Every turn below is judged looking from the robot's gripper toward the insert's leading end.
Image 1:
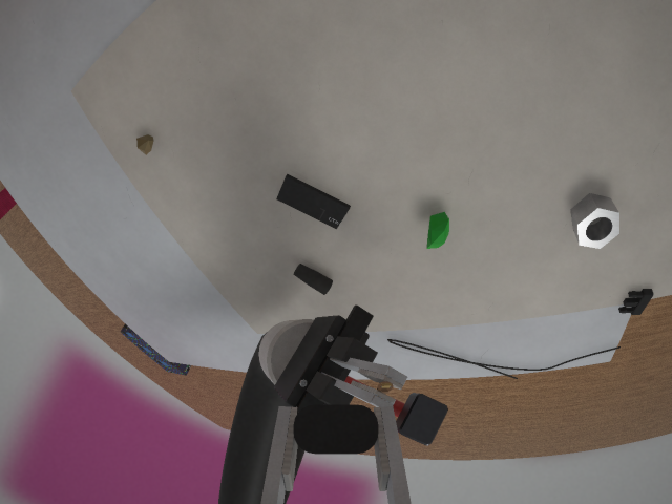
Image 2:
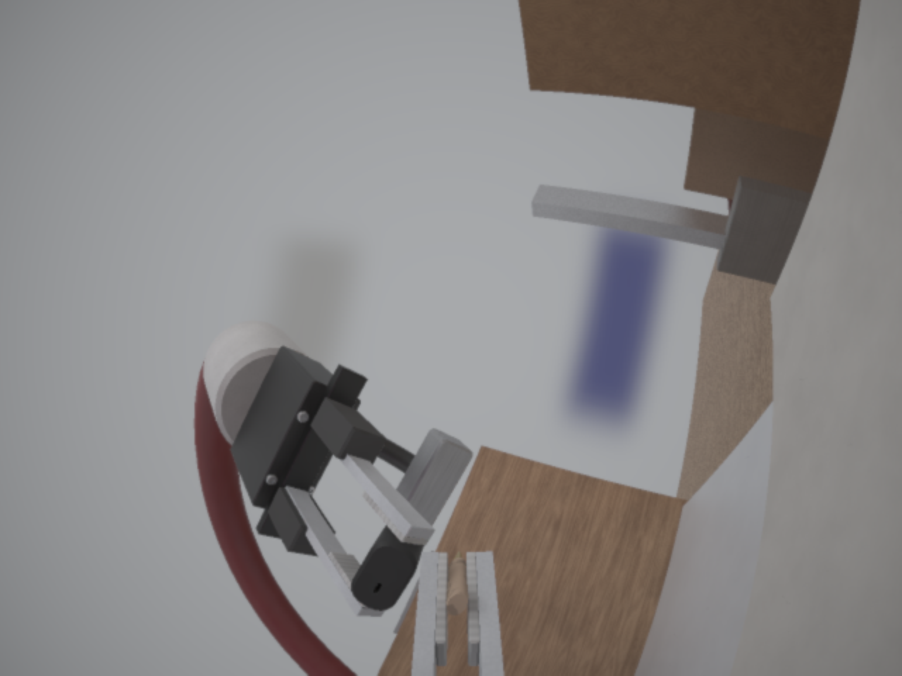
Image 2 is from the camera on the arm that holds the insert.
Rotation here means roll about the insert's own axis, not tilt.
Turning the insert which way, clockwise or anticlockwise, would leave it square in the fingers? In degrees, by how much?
Anticlockwise, 29°
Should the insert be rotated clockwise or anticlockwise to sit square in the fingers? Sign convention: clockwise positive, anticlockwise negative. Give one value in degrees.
-29
